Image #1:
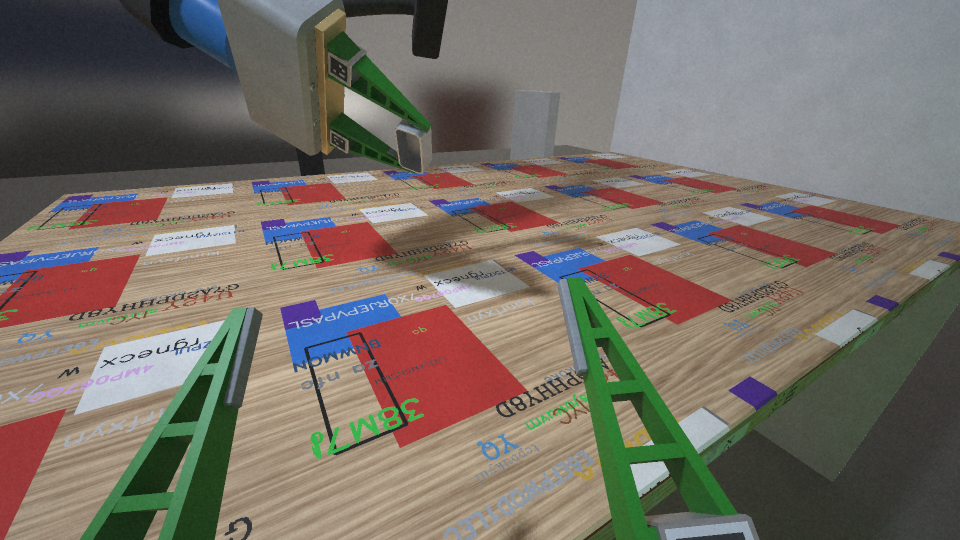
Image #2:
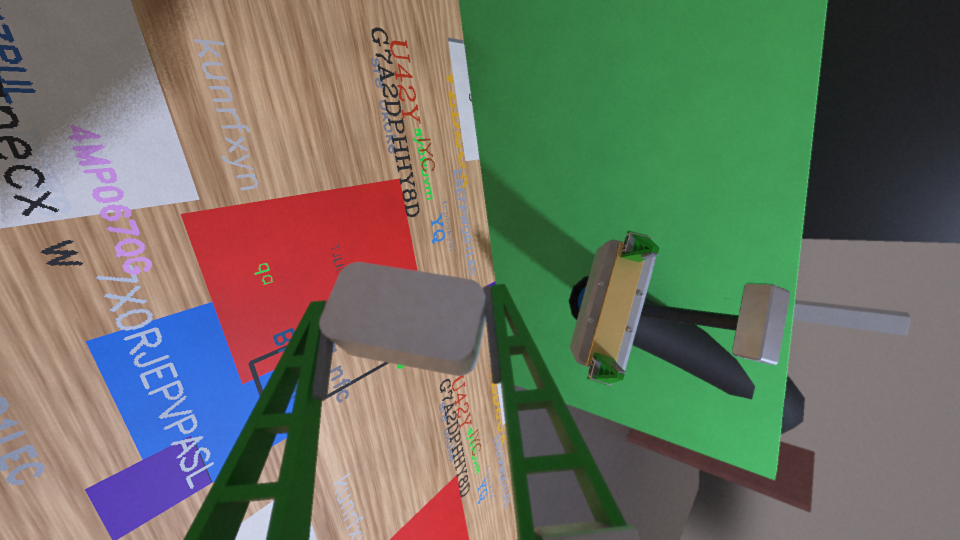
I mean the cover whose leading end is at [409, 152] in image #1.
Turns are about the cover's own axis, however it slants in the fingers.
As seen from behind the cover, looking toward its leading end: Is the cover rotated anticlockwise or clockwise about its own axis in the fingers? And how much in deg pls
16° clockwise
